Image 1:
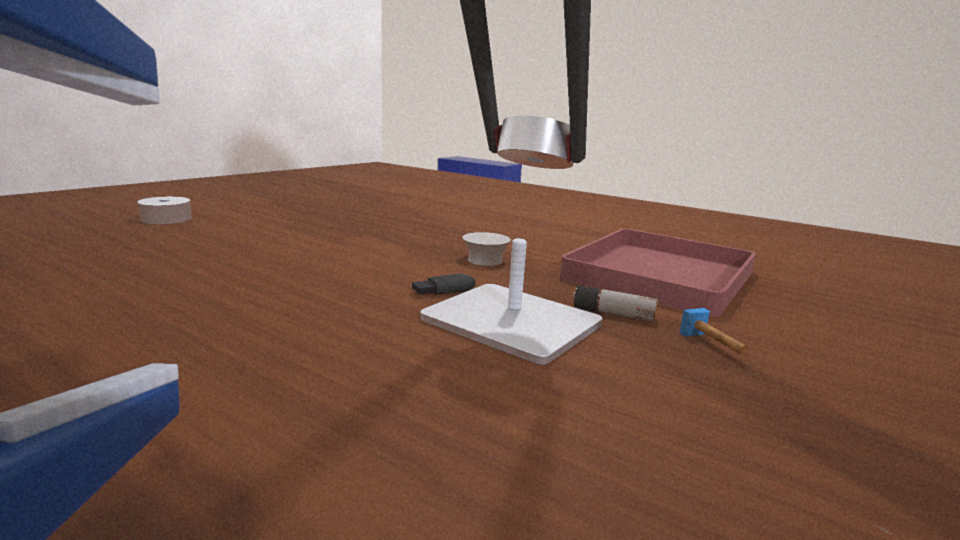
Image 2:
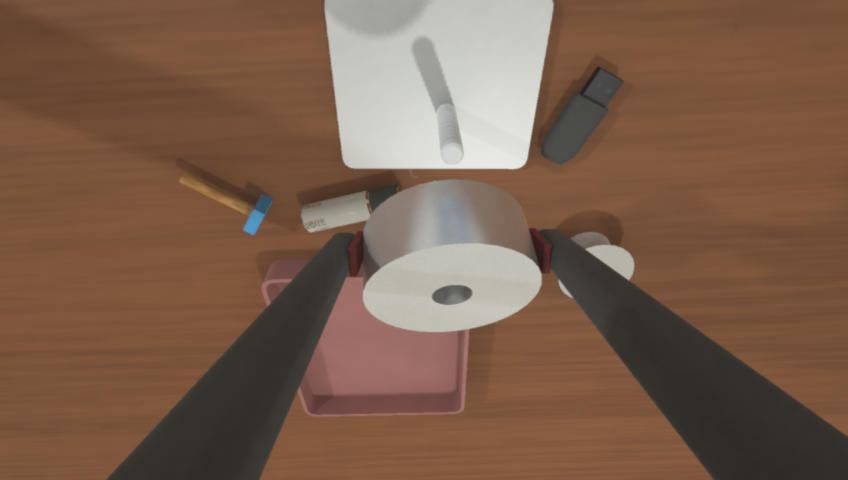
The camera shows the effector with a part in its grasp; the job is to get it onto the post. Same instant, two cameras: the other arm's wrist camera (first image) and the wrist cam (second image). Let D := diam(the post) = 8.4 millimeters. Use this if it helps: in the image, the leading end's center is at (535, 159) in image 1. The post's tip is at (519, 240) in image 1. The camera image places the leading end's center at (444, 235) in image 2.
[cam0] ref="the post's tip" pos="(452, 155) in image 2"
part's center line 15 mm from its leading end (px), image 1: (539, 133)
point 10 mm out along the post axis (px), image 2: (454, 168)
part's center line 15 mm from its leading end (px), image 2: (450, 284)
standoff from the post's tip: 47 mm
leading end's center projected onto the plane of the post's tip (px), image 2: (437, 158)
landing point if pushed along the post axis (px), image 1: (528, 241)

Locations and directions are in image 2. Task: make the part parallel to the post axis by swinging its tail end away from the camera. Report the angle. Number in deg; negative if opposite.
-18

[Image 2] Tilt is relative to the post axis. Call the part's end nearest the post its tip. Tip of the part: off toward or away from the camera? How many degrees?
Toward, 18°

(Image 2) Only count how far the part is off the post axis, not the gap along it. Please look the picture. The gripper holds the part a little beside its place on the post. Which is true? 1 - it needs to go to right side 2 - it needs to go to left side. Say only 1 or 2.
1
